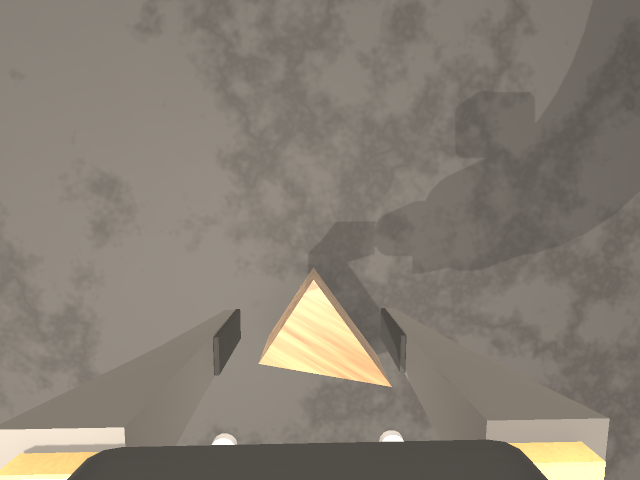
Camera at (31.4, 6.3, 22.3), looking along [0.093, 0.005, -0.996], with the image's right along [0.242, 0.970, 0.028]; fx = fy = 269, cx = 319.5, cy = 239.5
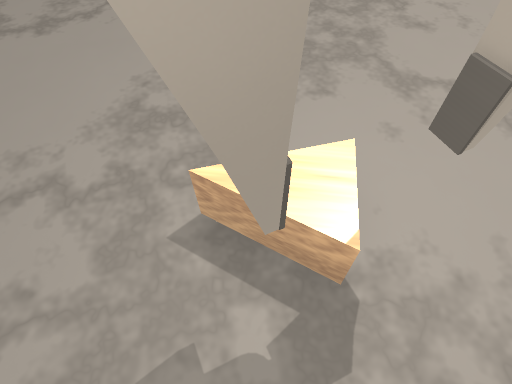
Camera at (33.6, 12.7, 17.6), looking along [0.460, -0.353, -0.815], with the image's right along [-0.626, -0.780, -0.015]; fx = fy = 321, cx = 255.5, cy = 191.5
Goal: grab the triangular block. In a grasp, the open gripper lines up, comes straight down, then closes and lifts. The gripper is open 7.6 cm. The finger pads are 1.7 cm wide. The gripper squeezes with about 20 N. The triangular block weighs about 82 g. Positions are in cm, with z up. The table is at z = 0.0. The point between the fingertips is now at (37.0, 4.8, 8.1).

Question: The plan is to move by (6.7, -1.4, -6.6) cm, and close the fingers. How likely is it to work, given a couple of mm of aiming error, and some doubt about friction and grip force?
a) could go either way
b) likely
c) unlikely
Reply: c

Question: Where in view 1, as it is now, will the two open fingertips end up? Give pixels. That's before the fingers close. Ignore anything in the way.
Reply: (267, 373) and (361, 371)

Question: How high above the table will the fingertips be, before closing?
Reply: 1.5 cm
